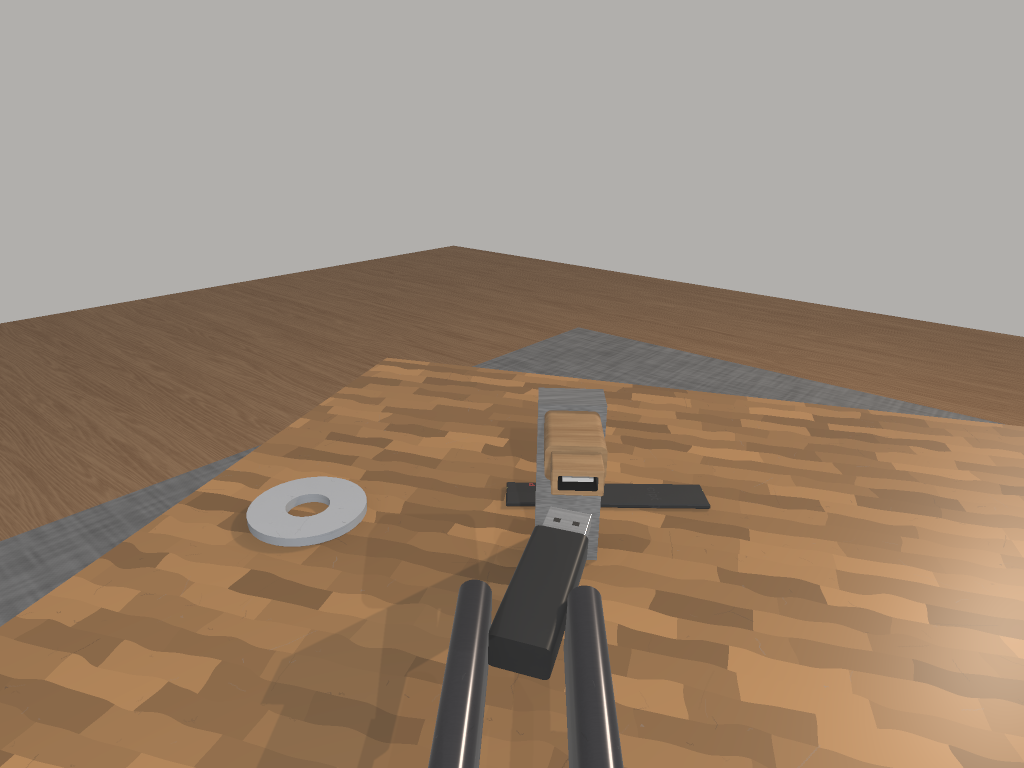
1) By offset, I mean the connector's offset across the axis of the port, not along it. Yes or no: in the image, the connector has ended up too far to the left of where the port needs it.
Yes

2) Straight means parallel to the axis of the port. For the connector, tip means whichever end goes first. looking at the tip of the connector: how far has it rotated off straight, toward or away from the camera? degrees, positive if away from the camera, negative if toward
-2°

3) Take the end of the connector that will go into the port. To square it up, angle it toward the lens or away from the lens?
Away from the lens

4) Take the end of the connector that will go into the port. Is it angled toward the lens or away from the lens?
Toward the lens

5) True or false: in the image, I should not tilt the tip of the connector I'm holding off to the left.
False

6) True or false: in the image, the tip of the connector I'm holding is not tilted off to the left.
True

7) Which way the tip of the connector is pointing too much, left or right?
It points too much to the right.

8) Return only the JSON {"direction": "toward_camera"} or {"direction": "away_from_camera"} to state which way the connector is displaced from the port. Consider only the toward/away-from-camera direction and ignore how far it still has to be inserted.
{"direction": "toward_camera"}

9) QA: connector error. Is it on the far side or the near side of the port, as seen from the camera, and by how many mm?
Near side, 1 mm
